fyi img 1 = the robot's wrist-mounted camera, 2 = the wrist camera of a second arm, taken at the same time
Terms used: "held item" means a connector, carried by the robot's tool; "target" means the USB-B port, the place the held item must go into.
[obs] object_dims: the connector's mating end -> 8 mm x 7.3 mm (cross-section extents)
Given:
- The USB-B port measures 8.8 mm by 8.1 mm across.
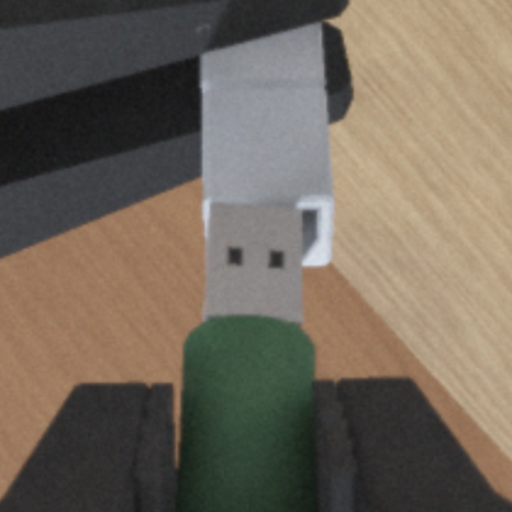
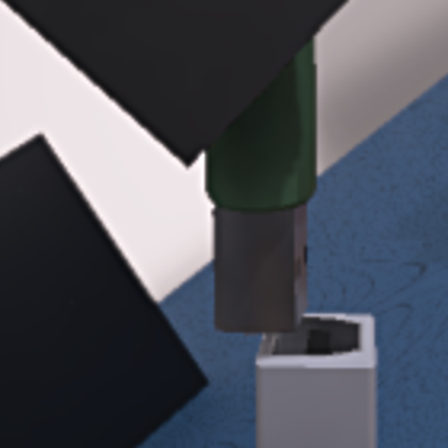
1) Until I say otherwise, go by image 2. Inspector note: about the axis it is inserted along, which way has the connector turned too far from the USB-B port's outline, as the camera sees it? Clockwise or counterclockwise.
clockwise

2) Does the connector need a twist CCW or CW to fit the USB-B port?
It needs a 7° twist CCW.

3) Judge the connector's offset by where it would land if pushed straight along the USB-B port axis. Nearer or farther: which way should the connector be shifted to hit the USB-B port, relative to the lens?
Farther

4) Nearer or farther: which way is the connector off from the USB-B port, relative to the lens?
Nearer

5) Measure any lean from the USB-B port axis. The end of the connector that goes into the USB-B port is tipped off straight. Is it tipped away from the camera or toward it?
away

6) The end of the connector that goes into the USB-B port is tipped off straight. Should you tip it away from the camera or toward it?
toward

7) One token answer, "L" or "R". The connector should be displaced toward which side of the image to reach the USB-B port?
R

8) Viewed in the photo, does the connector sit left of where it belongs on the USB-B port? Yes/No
Yes
